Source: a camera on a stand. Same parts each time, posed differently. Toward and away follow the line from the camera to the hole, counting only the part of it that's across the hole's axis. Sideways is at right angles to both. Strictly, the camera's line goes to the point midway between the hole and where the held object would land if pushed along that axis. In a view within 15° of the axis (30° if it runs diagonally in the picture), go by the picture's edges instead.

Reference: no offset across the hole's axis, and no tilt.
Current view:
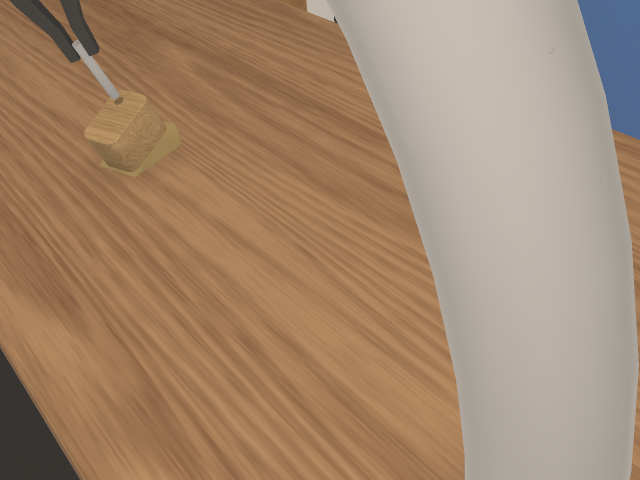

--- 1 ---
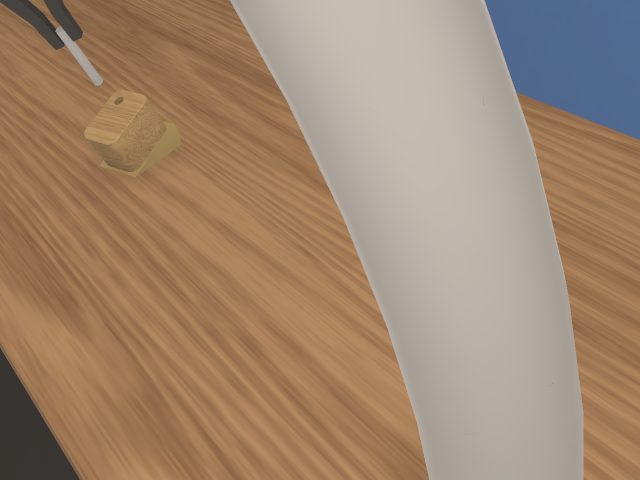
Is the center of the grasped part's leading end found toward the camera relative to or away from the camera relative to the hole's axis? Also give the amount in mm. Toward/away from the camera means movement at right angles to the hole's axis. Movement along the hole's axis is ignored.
Away, 23.7 mm
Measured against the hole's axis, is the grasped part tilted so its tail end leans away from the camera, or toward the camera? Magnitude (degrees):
0 degrees
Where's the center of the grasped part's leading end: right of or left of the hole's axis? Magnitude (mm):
Left, 4.4 mm
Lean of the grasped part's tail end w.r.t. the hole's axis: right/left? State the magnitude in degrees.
0 degrees
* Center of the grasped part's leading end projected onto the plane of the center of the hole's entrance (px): (105, 90)
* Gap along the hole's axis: 11.0 mm

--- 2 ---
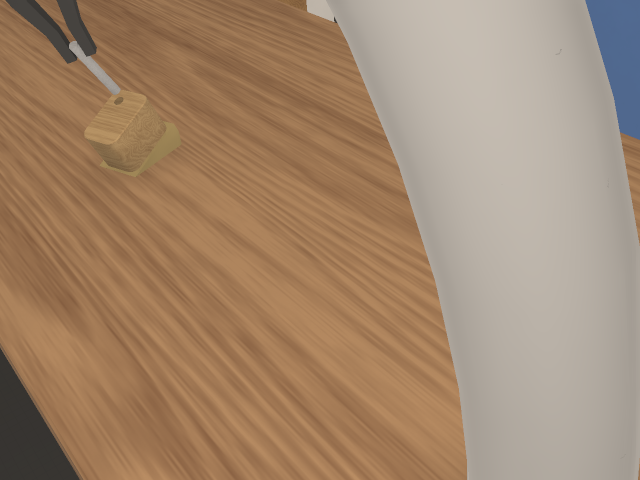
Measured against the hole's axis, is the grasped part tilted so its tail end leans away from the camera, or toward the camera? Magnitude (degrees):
Toward, 4 degrees
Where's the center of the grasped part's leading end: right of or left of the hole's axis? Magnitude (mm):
Right, 3.4 mm
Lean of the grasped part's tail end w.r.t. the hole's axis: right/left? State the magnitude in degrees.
Left, 6 degrees
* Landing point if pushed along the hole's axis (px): (122, 99)
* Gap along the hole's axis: 11.6 mm

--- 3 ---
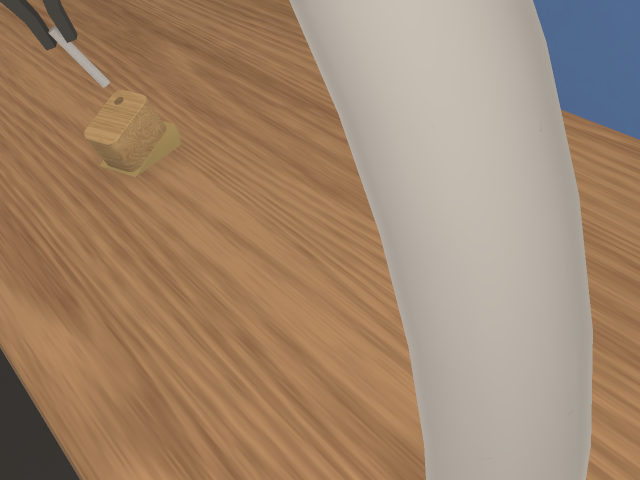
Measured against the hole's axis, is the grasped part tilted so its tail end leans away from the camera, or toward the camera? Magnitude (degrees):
Away, 17 degrees
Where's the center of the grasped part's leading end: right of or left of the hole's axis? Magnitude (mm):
Left, 0.3 mm
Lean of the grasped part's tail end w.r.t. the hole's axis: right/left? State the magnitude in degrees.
Left, 9 degrees
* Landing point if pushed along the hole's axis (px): (118, 101)
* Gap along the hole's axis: 21.5 mm

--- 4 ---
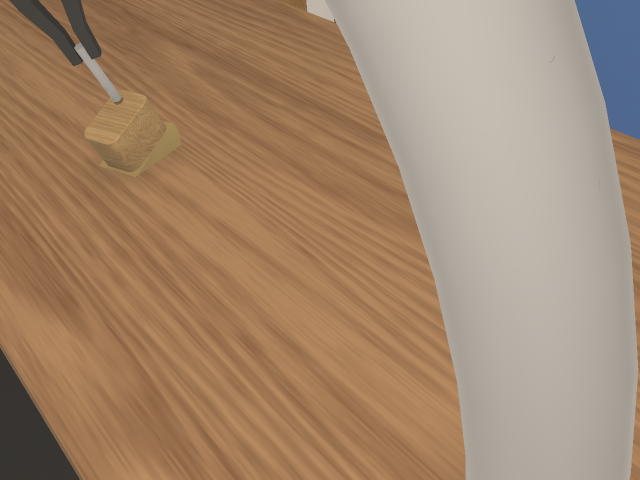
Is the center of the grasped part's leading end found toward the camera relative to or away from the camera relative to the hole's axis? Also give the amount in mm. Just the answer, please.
0.0 mm
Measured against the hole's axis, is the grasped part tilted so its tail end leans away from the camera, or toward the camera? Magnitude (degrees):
0 degrees
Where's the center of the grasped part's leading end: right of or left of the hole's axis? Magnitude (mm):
0.0 mm
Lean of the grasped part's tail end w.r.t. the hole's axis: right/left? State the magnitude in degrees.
0 degrees
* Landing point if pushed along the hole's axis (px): (118, 100)
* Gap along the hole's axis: 2.9 mm

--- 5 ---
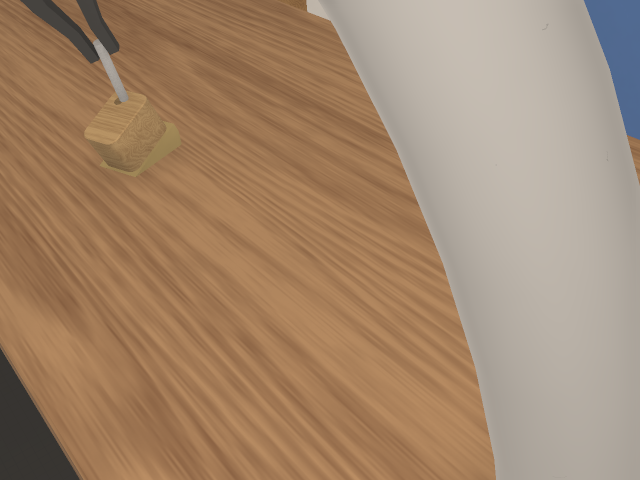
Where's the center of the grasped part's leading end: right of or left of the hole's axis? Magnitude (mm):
Right, 5.0 mm
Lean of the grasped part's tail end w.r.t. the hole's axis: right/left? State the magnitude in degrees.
Right, 9 degrees
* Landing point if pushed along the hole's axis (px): (124, 99)
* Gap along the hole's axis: 0.8 mm

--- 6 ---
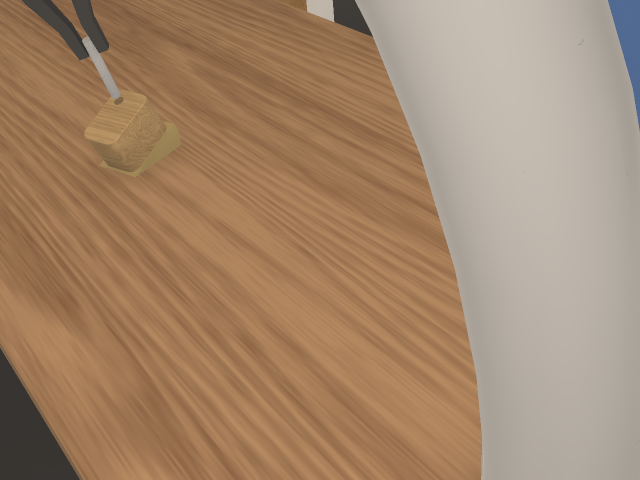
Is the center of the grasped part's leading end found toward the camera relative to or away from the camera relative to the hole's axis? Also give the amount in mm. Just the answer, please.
Toward, 0.9 mm
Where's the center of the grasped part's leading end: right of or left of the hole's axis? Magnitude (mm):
Right, 1.0 mm
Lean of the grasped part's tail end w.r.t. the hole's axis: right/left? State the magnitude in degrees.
Right, 7 degrees
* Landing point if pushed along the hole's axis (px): (120, 100)
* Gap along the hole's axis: 7.0 mm

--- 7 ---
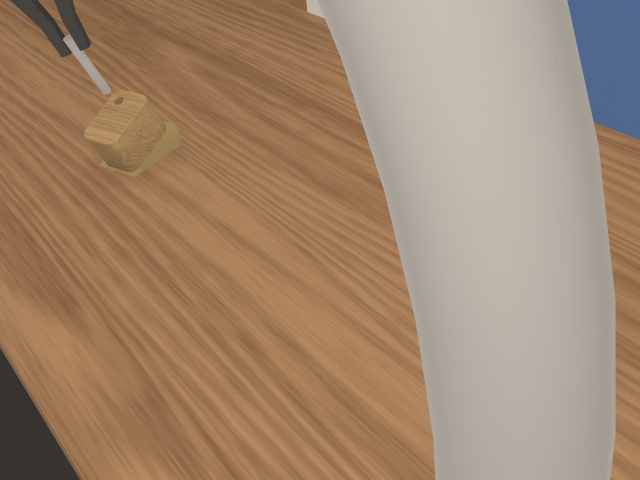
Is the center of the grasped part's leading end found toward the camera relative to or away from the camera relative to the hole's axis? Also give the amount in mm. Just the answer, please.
Away, 4.8 mm
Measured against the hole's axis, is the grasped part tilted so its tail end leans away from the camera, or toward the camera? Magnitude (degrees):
0 degrees
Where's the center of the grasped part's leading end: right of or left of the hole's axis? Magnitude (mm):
Left, 3.4 mm
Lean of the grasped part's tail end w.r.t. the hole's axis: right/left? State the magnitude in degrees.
0 degrees
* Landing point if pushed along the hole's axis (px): (113, 100)
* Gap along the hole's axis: 11.9 mm
